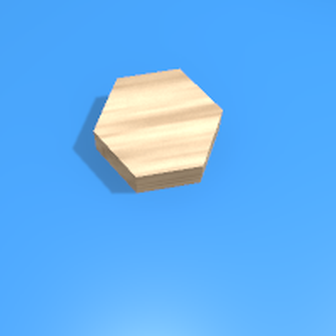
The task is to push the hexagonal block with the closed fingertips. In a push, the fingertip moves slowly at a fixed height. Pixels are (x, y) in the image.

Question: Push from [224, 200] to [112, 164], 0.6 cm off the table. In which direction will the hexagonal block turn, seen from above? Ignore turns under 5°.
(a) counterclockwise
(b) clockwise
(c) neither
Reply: b
